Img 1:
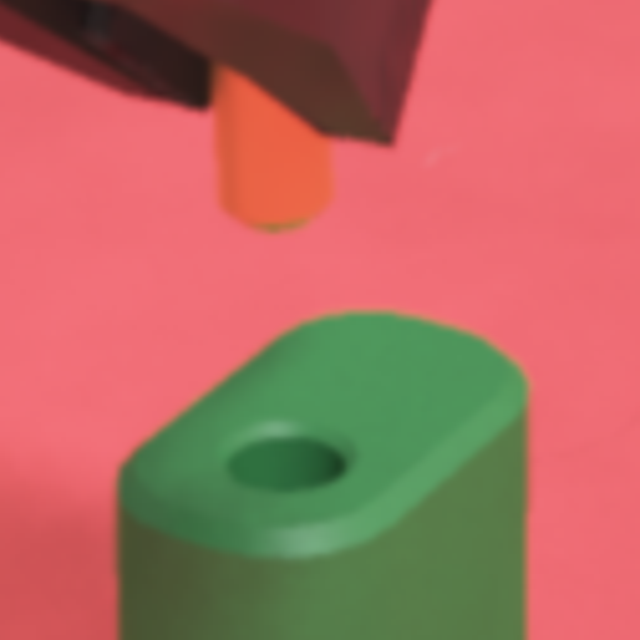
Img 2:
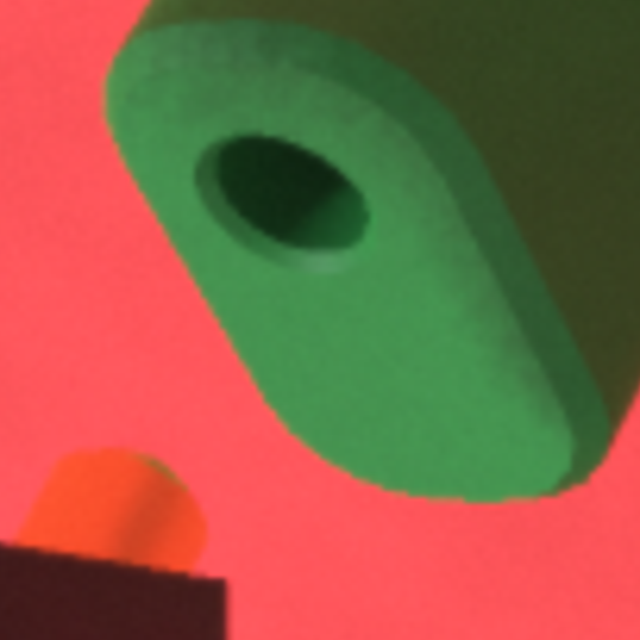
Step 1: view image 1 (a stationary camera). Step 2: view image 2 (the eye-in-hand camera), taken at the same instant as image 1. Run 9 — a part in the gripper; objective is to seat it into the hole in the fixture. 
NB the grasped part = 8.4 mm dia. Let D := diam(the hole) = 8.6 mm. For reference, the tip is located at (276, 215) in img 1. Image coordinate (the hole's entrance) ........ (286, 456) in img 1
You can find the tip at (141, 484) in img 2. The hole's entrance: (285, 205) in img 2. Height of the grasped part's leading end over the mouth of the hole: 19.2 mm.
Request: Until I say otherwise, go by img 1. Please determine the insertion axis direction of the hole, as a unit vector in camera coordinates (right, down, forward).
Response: [0.00, 0.93, 0.36]

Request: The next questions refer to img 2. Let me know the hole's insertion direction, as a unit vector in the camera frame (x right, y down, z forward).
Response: [0.44, -0.78, 0.46]

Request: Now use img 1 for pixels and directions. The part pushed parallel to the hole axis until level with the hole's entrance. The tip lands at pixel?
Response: (279, 452)

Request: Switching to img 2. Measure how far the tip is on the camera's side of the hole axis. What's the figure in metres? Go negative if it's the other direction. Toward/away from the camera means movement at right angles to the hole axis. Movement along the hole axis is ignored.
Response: +0.0004

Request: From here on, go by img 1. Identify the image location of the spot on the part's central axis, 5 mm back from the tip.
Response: (273, 151)

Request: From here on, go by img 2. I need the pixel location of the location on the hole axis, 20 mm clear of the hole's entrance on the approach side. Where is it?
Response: (121, 494)

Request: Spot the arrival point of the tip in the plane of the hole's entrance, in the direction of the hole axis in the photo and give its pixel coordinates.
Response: (298, 207)

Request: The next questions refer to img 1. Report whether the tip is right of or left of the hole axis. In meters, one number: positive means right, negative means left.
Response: -0.0005

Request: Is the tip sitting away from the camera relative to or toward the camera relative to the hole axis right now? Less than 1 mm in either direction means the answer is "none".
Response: none
